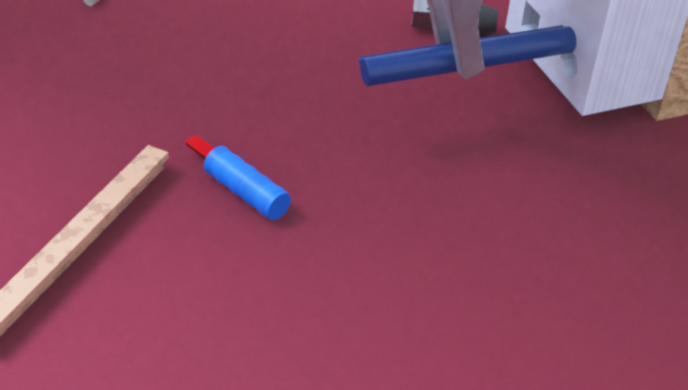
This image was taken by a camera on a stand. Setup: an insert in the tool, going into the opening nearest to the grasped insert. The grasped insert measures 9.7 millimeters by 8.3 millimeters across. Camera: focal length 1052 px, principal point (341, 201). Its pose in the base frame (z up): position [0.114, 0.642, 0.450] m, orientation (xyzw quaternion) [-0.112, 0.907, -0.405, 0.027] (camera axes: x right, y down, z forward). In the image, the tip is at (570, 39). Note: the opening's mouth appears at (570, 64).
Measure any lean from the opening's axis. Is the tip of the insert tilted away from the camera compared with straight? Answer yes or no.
no

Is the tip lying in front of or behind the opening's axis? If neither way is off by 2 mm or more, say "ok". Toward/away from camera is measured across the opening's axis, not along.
In front

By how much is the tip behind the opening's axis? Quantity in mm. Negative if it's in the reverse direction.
-3.2

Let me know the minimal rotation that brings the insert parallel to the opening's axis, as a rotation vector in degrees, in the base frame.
[0, 0, 2]

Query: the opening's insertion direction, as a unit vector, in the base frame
[-0.83, -0.55, 0.00]

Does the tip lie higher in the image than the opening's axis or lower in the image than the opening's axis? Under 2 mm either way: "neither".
Higher

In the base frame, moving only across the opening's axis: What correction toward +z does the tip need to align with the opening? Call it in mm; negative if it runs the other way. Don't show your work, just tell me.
-7.9

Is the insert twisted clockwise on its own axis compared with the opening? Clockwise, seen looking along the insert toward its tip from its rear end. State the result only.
Yes

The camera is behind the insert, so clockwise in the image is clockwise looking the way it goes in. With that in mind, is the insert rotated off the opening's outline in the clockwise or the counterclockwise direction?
It's rotated off in the clockwise direction.

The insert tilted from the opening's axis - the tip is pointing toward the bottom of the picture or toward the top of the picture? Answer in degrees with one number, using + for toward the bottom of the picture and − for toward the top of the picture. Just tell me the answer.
1

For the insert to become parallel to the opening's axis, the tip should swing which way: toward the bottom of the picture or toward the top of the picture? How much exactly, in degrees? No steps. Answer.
1° up
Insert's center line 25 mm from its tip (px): (497, 51)
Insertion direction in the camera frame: [0.94, -0.21, 0.29]
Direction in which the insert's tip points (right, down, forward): [0.95, -0.18, 0.26]
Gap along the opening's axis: 0.3 mm
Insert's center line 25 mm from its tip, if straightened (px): (498, 52)
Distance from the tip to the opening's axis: 8.2 mm
